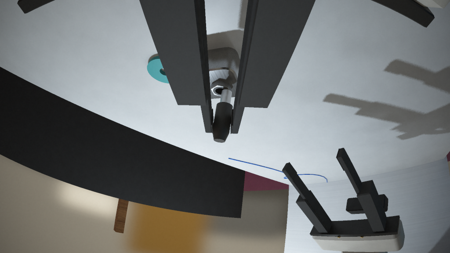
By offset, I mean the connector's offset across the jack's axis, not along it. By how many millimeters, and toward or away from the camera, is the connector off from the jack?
4 mm toward the camera.
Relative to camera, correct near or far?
Far
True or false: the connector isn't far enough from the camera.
True
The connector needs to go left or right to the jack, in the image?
Left
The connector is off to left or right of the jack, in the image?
Right
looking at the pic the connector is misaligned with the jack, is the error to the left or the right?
to the right
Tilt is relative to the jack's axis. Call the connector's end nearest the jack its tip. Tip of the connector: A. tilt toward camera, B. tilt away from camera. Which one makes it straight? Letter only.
B
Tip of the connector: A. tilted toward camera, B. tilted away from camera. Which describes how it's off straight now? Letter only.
A
